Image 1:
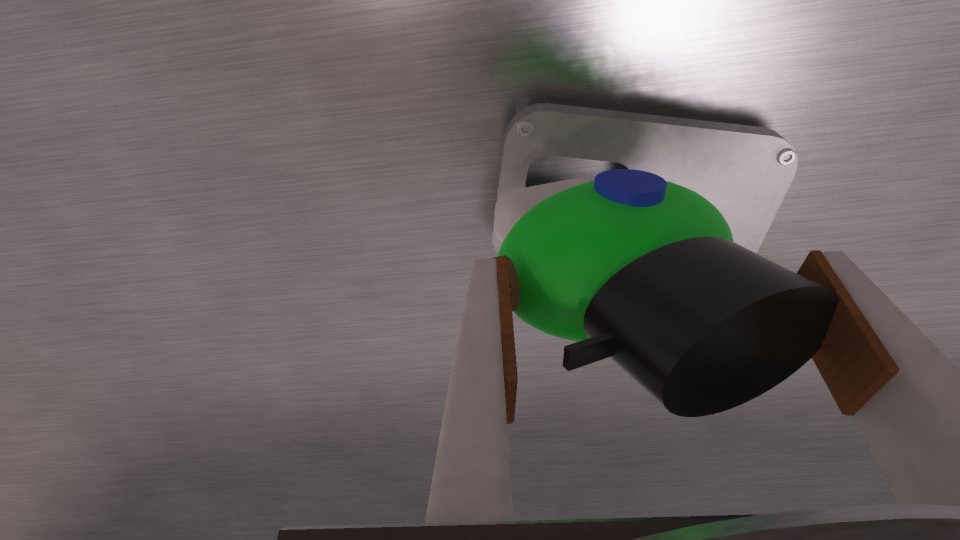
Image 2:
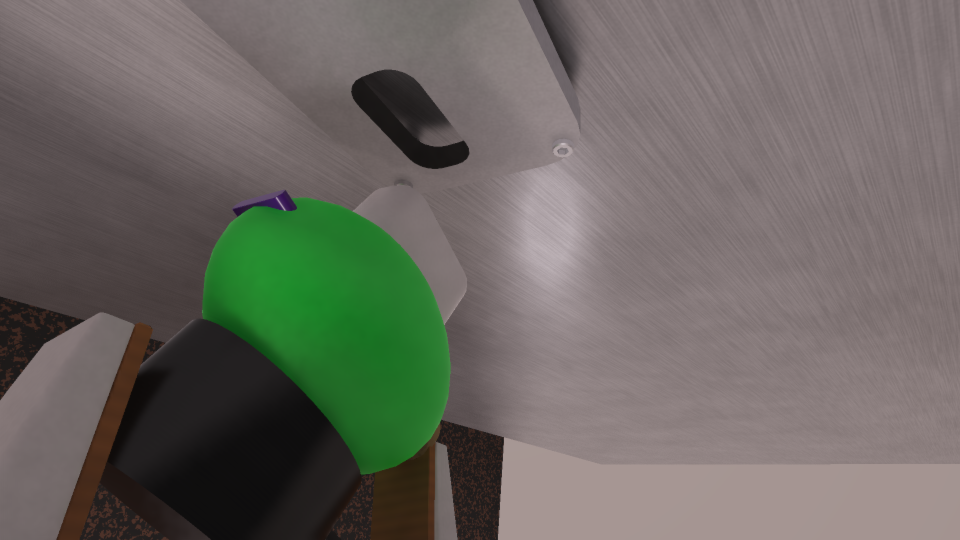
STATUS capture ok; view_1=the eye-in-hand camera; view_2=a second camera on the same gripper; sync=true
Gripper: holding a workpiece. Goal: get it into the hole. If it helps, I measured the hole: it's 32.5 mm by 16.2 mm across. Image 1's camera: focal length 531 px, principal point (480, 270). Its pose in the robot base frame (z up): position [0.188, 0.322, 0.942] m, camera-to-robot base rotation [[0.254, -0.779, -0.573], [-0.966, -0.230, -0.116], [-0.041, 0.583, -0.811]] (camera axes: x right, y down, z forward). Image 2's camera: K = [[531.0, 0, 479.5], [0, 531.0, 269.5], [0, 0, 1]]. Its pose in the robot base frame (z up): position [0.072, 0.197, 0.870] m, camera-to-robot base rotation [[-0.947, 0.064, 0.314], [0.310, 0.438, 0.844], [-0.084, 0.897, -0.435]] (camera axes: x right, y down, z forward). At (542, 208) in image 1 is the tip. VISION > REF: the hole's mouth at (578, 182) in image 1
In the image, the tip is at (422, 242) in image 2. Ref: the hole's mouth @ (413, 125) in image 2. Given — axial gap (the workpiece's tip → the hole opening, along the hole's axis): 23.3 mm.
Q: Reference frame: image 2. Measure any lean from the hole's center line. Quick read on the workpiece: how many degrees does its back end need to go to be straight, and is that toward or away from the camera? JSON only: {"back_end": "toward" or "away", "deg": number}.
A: {"back_end": "away", "deg": 17}

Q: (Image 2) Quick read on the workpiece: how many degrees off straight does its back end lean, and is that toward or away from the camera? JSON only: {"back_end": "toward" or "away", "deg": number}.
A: {"back_end": "toward", "deg": 17}

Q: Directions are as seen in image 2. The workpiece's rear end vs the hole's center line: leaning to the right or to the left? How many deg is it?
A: 23 degrees left

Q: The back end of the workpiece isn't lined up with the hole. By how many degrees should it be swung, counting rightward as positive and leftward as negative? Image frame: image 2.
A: +23°

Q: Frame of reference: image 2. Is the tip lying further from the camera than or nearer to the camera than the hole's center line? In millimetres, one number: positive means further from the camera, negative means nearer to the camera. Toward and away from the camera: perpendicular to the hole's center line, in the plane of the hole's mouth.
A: 11

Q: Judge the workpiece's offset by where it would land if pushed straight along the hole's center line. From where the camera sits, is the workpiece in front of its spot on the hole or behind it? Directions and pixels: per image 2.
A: behind

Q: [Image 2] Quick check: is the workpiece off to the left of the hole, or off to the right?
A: It's off to the right.

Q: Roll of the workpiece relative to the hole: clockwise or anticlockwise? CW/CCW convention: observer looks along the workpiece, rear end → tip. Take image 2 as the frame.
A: anticlockwise

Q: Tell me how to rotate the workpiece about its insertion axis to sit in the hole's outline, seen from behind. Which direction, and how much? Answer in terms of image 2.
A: Clockwise, 5 degrees

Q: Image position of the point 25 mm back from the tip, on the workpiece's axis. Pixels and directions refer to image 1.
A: (598, 245)

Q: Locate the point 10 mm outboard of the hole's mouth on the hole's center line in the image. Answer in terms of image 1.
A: (581, 198)

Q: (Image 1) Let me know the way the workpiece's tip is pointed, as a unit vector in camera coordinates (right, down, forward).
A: [-0.43, -0.44, 0.79]

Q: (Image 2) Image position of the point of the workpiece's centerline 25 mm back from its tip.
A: (360, 316)

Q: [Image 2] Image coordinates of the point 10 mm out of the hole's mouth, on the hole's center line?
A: (407, 160)

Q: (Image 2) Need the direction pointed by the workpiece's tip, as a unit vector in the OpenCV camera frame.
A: [0.41, -0.61, 0.68]

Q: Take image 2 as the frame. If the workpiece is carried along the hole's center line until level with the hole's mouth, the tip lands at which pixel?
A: (434, 160)

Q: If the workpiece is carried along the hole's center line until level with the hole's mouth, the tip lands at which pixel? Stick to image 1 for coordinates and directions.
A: (538, 171)

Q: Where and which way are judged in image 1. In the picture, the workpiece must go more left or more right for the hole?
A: More right

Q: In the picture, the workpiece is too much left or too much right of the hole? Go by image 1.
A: Too much left
